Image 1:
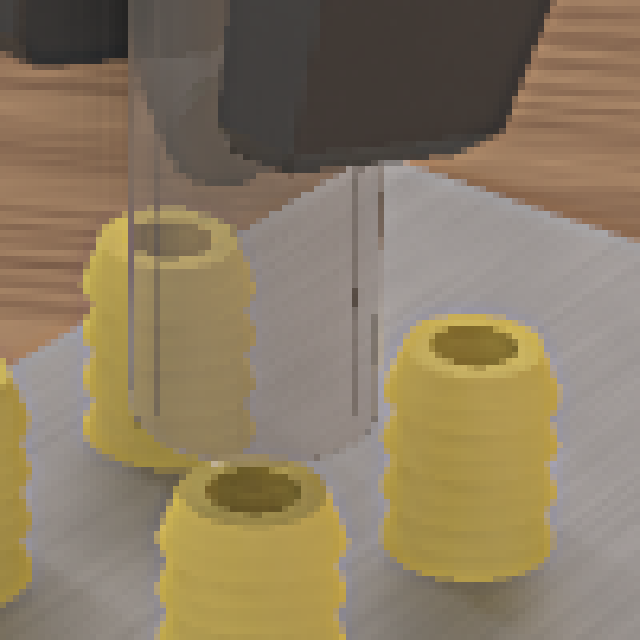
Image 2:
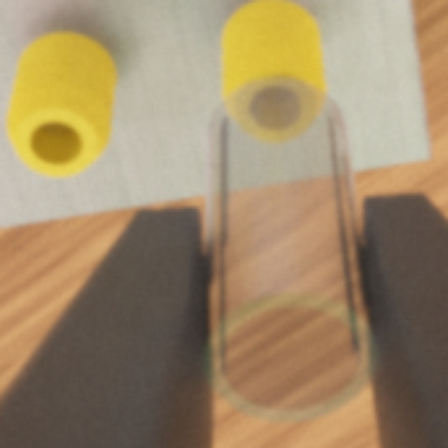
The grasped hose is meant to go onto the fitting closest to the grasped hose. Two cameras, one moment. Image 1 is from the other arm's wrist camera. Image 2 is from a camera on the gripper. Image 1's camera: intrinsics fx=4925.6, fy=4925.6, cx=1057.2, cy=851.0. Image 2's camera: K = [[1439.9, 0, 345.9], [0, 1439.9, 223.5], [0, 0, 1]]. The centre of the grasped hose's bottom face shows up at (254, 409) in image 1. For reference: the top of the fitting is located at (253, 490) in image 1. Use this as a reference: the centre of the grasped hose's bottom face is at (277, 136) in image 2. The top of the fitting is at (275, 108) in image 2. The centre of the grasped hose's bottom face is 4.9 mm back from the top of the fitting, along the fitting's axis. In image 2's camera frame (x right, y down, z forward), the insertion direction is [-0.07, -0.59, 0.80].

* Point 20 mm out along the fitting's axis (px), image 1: (257, 147)
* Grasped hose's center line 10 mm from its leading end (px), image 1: (256, 238)
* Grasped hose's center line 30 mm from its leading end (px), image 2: (290, 354)
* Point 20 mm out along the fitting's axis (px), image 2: (283, 235)
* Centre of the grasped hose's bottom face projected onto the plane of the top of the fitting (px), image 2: (275, 108)
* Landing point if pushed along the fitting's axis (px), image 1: (253, 490)
